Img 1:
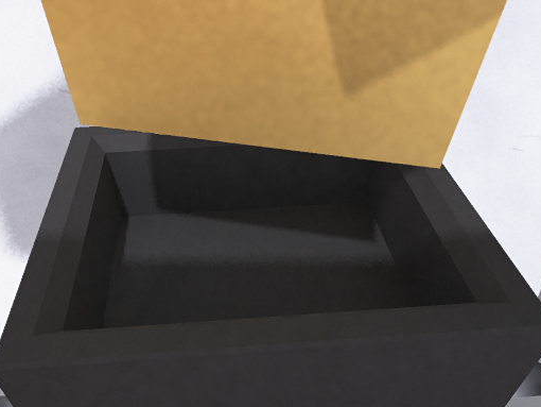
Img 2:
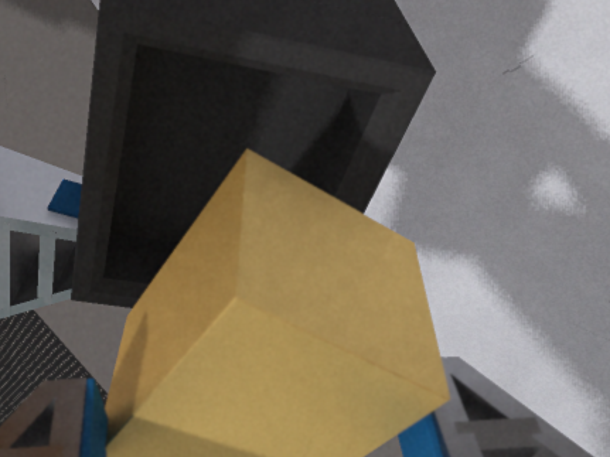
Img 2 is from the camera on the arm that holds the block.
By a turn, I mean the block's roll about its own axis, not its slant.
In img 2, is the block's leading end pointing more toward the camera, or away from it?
away
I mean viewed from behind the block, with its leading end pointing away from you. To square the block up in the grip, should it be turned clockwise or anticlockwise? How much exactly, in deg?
anticlockwise, 31.9°
